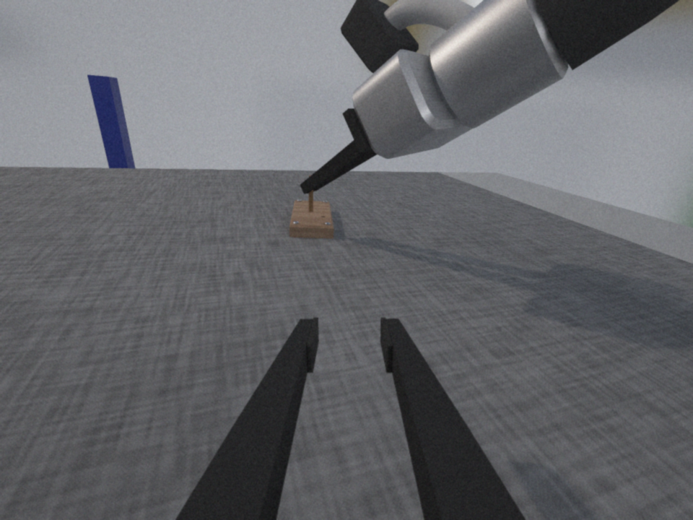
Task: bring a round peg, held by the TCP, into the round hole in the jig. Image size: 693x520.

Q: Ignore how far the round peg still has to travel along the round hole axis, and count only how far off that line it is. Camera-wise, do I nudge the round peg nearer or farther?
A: farther
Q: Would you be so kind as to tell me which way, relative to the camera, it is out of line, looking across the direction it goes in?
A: Toward the camera
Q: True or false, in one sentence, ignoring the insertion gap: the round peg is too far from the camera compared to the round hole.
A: False, it is not too far from the camera.
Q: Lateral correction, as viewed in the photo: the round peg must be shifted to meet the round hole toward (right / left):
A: Right
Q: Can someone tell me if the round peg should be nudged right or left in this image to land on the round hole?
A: It should be nudged right.
